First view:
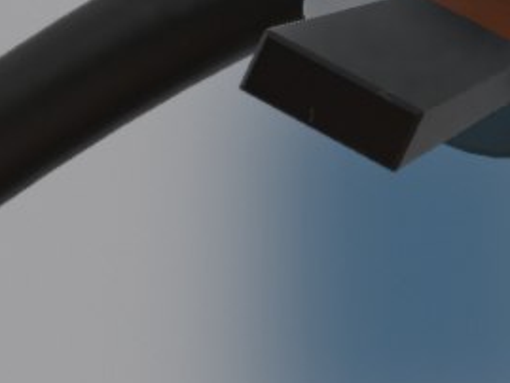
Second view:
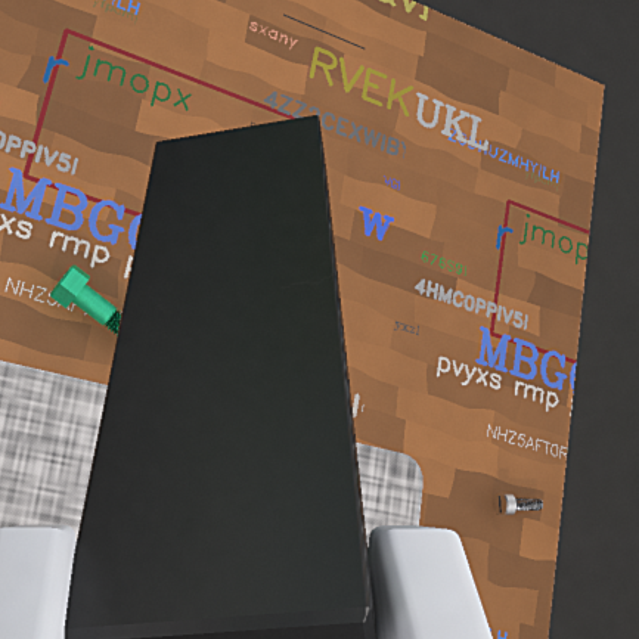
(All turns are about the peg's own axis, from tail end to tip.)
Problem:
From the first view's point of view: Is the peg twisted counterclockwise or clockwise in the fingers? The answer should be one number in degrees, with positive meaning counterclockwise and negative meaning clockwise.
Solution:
-12

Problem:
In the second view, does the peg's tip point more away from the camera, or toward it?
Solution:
Away
